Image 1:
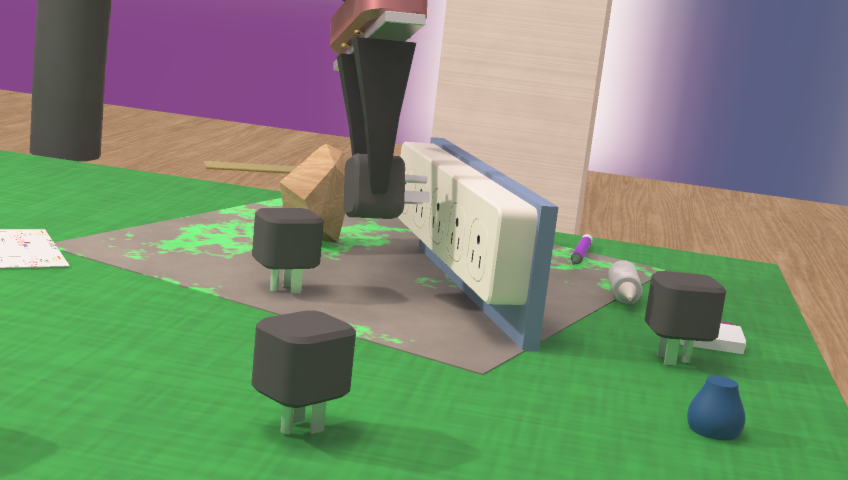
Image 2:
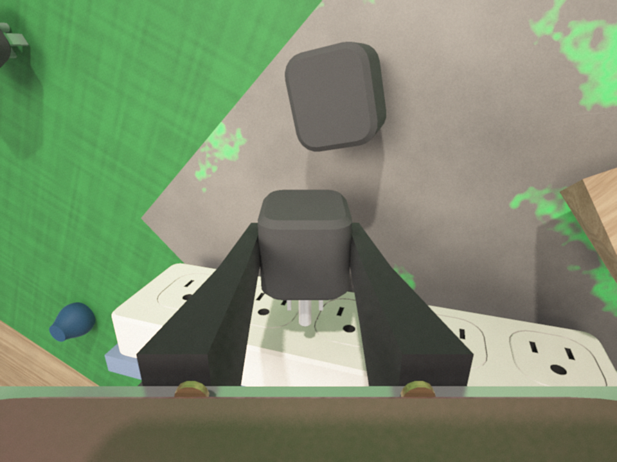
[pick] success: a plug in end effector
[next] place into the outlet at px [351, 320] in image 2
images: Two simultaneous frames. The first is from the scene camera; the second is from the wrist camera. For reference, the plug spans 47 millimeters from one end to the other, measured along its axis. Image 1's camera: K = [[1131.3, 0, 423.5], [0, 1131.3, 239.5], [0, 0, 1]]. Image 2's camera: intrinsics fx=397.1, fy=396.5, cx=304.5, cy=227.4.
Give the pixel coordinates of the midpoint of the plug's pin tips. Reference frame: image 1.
(426, 189)
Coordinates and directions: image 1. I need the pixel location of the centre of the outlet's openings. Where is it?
(437, 216)
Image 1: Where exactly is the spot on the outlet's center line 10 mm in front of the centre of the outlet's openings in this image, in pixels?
(421, 215)
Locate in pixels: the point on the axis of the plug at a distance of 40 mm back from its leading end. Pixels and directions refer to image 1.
(360, 186)
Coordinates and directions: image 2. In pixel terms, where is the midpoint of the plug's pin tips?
(305, 314)
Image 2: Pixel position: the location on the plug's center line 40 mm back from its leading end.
(304, 220)
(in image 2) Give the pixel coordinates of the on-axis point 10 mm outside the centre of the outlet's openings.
(352, 301)
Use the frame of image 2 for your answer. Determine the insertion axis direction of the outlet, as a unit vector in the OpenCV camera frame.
[0.00, 0.92, 0.40]
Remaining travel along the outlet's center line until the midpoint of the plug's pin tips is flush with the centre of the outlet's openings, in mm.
13 mm
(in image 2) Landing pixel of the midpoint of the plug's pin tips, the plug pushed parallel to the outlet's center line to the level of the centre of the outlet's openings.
(305, 340)
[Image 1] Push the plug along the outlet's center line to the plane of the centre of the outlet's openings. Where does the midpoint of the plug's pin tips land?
(447, 190)
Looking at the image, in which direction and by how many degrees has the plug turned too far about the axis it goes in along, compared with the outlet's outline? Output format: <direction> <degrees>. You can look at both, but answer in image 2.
counterclockwise 18
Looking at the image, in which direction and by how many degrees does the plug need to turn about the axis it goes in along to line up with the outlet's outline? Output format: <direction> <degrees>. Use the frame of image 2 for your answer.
clockwise 18
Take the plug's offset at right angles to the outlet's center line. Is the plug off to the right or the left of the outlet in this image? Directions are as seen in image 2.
The left
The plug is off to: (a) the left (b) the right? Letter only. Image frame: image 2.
a
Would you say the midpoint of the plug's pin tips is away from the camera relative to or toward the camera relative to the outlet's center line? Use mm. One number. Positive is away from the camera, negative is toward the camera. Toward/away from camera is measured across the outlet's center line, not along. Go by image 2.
-15
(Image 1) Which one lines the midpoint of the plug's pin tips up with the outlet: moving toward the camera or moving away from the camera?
away
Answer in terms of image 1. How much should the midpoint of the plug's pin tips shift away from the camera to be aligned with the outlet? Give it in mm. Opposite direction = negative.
+19
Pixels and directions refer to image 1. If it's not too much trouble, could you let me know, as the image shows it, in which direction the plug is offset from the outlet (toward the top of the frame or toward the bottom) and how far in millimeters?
Toward the top of the frame, 16 mm
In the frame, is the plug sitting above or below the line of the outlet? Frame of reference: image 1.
Above
